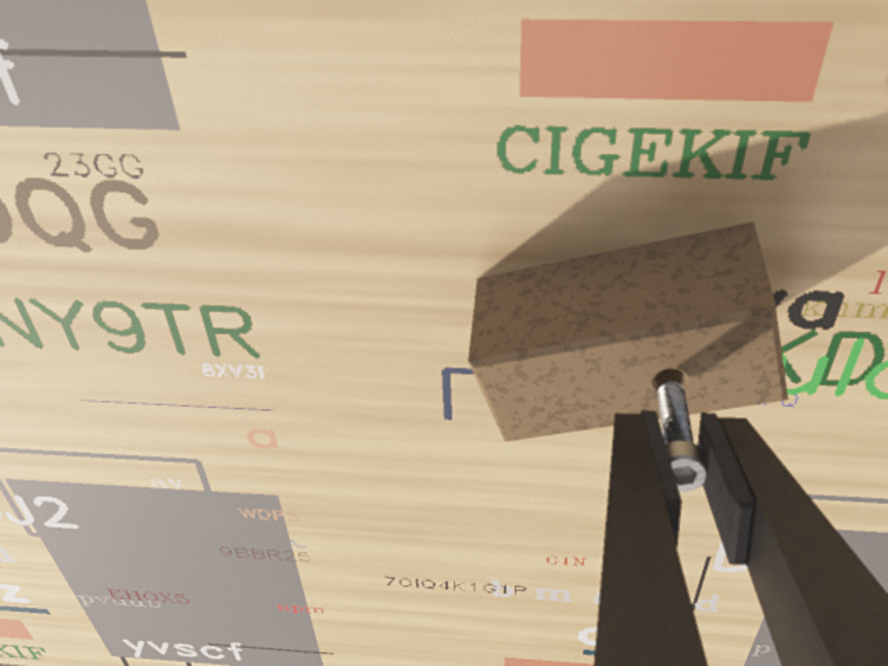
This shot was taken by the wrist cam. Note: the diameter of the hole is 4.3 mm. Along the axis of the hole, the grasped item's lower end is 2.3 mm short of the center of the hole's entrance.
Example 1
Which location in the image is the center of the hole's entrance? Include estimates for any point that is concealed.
[670, 381]
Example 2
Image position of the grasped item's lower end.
[671, 392]
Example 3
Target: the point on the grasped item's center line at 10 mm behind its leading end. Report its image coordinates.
[677, 434]
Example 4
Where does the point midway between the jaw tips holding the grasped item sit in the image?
[675, 437]
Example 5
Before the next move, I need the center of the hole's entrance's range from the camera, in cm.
13.6 cm
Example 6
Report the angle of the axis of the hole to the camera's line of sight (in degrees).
47
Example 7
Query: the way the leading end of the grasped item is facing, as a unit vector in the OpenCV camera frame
[0.13, -0.51, 0.85]
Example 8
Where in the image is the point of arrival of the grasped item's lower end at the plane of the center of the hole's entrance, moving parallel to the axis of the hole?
[670, 380]
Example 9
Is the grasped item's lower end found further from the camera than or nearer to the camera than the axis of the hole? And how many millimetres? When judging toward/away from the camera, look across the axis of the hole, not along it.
0.1 mm nearer
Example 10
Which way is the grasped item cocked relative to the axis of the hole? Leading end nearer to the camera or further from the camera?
further
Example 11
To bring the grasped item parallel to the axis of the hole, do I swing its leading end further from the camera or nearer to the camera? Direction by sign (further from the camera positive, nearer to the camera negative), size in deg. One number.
-12
